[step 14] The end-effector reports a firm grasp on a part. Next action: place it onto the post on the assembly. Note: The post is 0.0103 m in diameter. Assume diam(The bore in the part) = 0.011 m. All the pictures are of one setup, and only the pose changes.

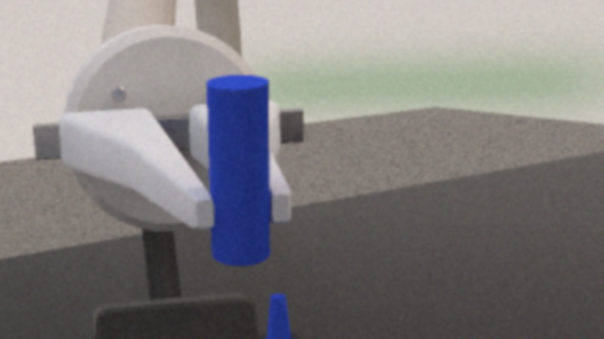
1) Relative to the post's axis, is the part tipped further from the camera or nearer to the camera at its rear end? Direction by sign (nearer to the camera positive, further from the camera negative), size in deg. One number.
9
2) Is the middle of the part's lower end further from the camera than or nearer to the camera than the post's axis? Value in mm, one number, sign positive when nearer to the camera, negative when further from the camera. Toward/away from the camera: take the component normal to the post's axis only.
-11
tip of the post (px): (278, 296)

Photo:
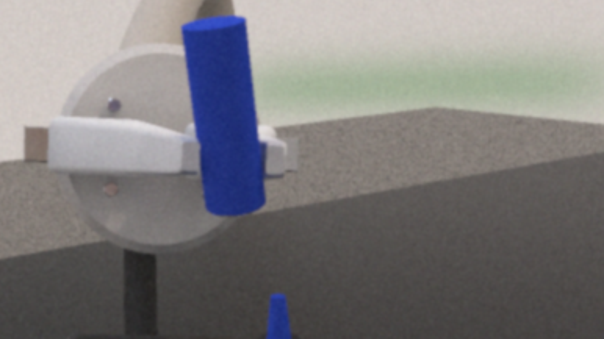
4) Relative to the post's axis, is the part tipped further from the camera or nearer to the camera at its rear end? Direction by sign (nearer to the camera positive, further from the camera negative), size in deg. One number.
9
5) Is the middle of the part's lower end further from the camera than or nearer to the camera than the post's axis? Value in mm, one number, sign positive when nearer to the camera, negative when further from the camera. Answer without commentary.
-6
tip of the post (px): (278, 296)

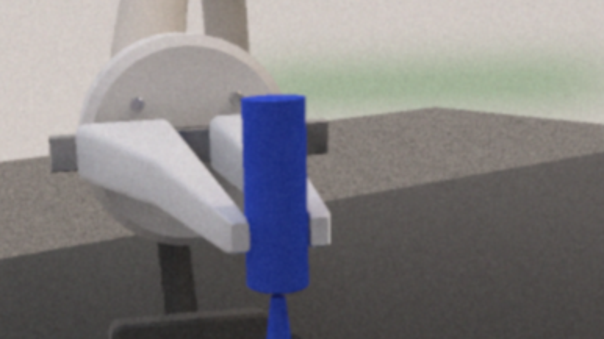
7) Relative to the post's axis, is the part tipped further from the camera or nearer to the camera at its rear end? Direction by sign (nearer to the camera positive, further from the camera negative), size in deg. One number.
0
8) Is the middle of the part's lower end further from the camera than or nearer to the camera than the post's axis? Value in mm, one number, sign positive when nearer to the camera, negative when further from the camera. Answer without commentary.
0
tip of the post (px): (278, 296)

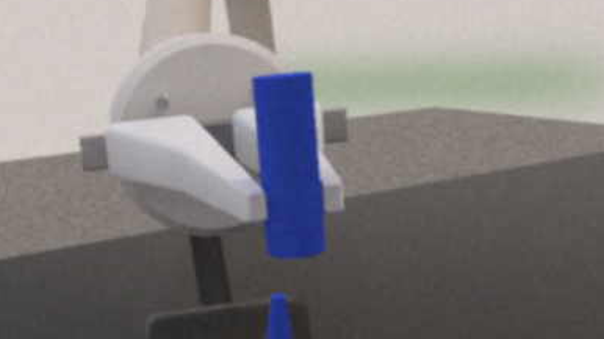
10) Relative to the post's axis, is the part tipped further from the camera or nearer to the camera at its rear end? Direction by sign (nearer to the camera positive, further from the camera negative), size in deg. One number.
-1
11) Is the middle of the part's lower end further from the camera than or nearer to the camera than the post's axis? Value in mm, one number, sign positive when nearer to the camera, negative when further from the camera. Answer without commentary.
-13
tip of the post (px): (278, 296)

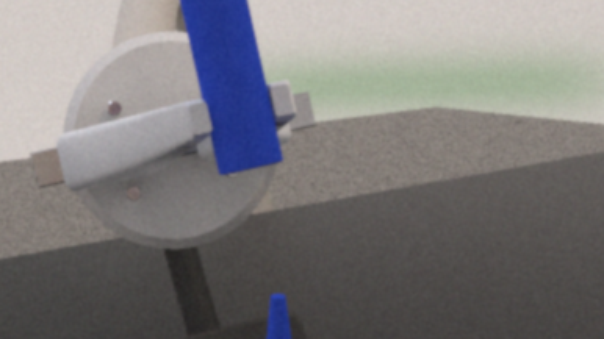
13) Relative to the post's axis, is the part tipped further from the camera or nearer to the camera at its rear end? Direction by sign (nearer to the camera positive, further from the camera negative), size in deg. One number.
-9
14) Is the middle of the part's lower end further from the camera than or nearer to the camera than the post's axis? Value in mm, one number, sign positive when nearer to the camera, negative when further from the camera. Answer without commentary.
6
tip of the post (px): (278, 296)

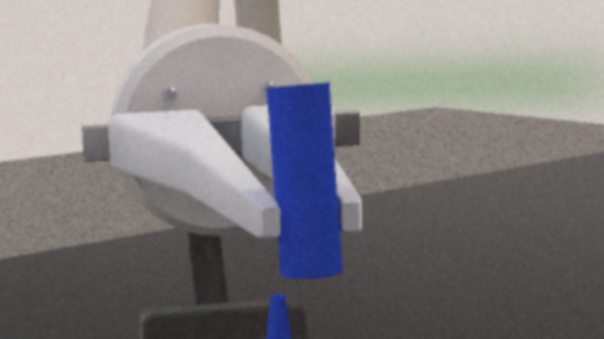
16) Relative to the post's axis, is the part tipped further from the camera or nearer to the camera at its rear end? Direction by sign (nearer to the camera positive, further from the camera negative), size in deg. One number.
-5
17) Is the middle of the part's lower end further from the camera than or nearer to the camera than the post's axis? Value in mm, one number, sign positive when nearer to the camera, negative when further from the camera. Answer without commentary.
-2
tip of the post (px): (278, 296)

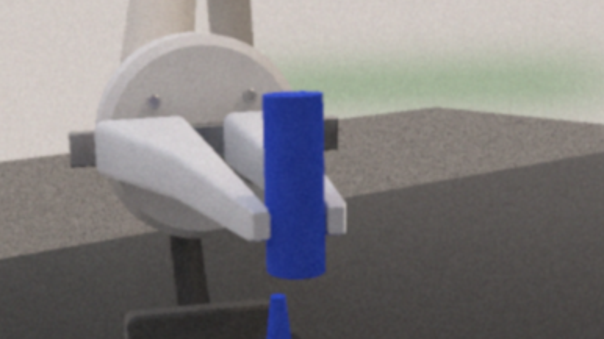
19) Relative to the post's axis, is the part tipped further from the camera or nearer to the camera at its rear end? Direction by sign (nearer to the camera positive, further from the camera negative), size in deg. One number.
0
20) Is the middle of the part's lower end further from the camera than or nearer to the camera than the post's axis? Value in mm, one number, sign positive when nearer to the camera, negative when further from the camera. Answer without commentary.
-11
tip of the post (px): (278, 296)

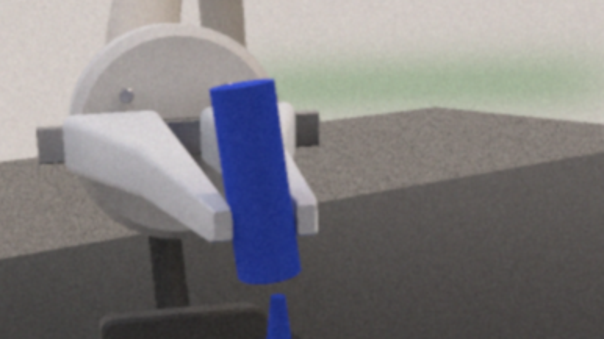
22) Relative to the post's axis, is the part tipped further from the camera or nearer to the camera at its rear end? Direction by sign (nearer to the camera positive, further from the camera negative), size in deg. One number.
0
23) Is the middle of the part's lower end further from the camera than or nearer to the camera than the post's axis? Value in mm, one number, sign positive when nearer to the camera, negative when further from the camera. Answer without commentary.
4
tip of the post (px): (278, 296)
